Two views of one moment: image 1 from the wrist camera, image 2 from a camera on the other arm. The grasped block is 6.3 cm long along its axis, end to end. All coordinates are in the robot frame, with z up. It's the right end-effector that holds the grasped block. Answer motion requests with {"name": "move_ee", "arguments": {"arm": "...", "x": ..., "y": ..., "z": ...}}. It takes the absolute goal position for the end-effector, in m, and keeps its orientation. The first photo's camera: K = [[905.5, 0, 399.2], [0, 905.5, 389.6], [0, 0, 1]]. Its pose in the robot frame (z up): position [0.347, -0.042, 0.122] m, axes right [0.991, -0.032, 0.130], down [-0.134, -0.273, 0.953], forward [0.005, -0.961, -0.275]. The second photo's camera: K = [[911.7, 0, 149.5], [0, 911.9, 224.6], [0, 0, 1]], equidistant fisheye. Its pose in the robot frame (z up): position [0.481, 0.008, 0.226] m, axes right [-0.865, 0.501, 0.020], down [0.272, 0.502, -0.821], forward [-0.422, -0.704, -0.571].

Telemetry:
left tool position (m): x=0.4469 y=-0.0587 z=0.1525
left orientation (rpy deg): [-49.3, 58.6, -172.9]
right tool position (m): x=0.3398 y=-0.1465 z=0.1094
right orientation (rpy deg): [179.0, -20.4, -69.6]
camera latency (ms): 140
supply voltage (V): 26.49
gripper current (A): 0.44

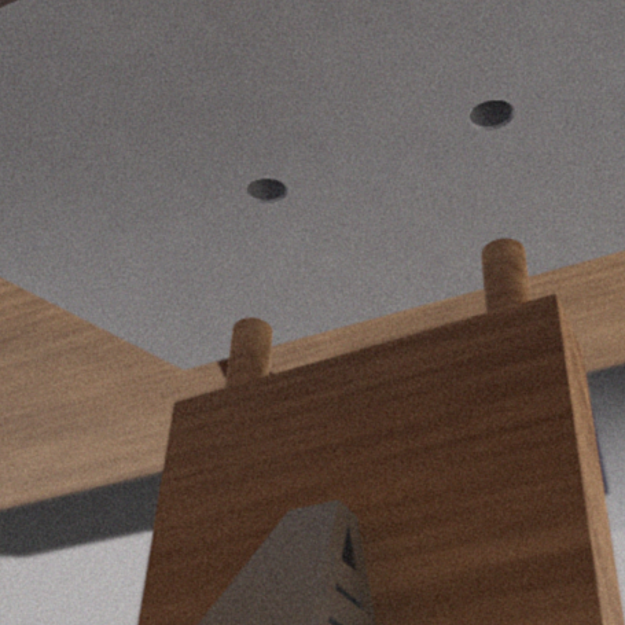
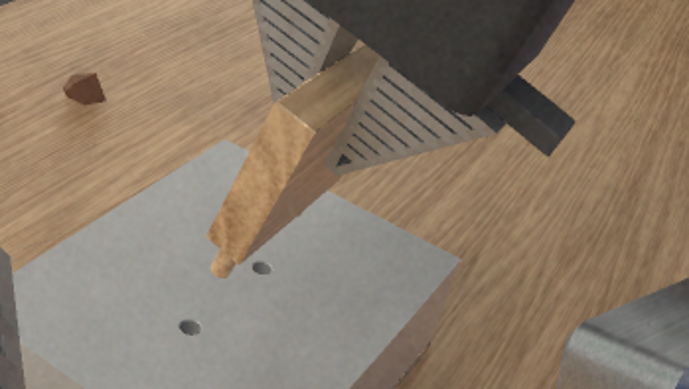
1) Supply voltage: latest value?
26.49 V
